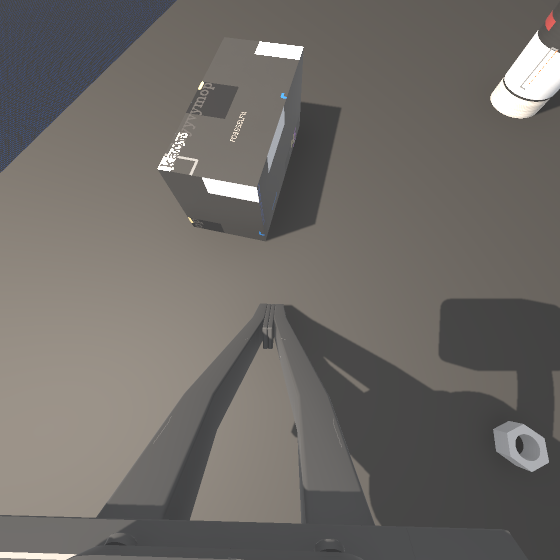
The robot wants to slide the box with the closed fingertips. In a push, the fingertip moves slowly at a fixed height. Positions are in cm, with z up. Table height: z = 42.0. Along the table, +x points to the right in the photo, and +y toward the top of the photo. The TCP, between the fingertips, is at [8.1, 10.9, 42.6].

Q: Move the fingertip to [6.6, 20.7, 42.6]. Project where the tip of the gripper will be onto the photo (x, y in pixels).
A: [253, 191]

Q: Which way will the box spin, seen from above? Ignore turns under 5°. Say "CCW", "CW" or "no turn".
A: no turn

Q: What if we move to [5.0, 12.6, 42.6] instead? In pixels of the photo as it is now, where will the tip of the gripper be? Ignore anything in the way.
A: [227, 288]
